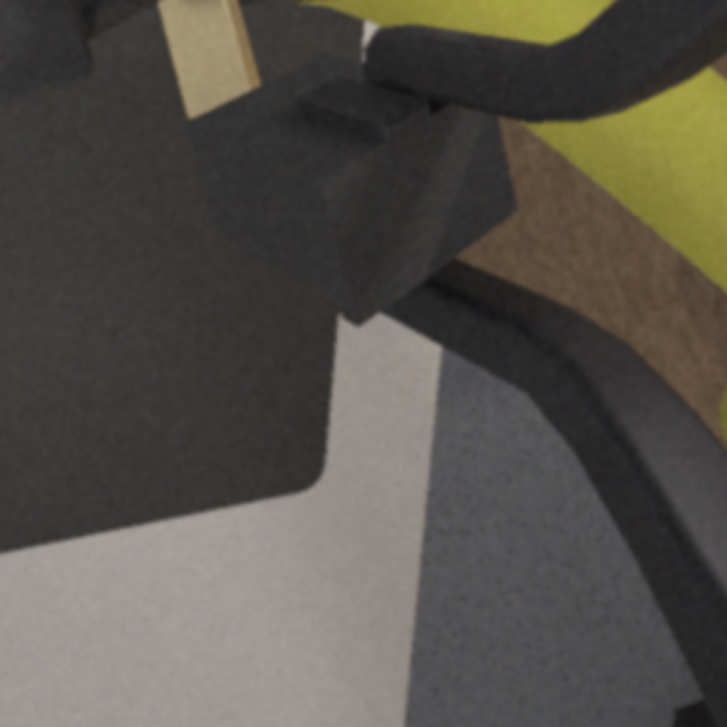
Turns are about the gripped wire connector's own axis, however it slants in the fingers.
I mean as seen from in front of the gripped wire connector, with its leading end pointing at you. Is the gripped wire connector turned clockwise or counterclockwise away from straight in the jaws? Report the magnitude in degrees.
16° clockwise

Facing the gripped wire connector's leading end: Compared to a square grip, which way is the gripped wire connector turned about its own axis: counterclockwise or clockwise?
clockwise

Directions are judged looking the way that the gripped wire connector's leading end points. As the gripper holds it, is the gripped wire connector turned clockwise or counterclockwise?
counterclockwise

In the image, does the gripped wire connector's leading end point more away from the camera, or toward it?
away
